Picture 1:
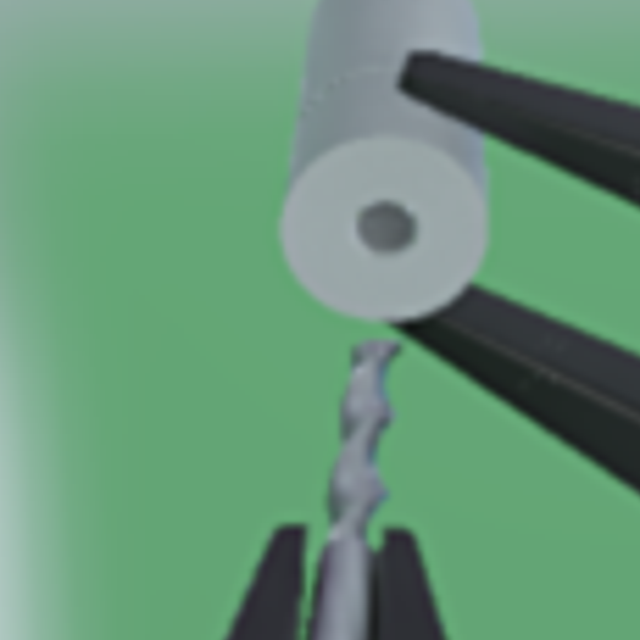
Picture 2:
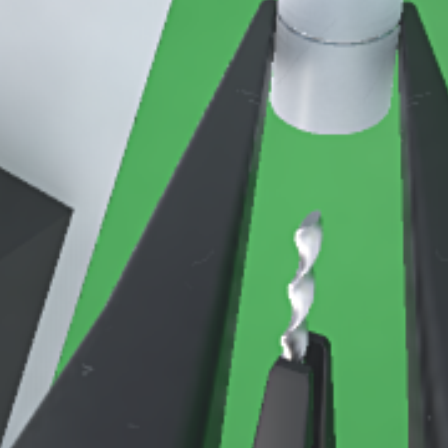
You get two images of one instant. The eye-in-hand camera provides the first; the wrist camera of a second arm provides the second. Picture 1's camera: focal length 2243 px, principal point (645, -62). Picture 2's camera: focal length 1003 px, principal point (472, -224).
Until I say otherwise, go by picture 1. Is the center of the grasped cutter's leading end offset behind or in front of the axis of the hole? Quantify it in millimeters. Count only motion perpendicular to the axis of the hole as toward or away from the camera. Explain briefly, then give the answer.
Picture 1: leading end at (376, 350), hole at (385, 230)
Picture 2: leading end at (311, 218), hole at (331, 97)
Let g be the gap along the axis, d the offset away from picture 1's camera, and s the offset to the right in picture 1
s ≈ -0.2 mm
In picture 1 it looks 9.2 mm out along the axis: 0.47 g + 0.88 d = 9.2
In picture 2 it looks 18.1 mm out along the axis: 0.83 g + 0.19 d + 0.53 s = 18.1
Solving: g = 22.3 mm, d = -1.4 mm
Answer: 1.4 mm in front
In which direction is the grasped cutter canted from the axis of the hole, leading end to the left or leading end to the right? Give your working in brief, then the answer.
Leading end at (376, 350)
30 mm back along its center line: (348, 570)
If it were straight, that would be at (364, 590)
The difference has a component of 17.7 px to the left
At about 15.57 px/mm, that's 17.7 / 15.57 = 1.1 mm
Its rear end leans asin(1.1 / 30) = 2° that way, so its leading end points to the right
Answer: Right
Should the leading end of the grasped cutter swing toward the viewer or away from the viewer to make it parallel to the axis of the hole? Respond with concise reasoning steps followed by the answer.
If it were straight, the grasped cutter would be seen about 31° from end-on
It's seen about 28° from end-on
Its rear end leans 31 - 28 = 3° toward the viewer, so its leading end points away from the viewer
Answer: Toward
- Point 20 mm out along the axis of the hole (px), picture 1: (379, 350)
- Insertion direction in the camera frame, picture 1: [-0.09, -0.35, 0.93]
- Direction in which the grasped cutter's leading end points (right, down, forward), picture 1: [-0.05, -0.30, 0.95]
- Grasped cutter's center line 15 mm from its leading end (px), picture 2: (301, 293)
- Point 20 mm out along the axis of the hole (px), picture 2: (319, 209)
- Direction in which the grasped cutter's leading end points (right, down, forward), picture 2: [0.16, -0.93, -0.32]
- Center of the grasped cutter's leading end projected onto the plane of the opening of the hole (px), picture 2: (323, 94)
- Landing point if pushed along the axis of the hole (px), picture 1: (383, 216)
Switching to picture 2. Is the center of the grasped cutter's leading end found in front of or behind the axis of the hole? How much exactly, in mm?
0.7 mm behind
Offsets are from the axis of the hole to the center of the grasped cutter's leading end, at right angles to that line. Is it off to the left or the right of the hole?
left
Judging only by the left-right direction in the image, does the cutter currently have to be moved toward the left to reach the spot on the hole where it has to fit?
No
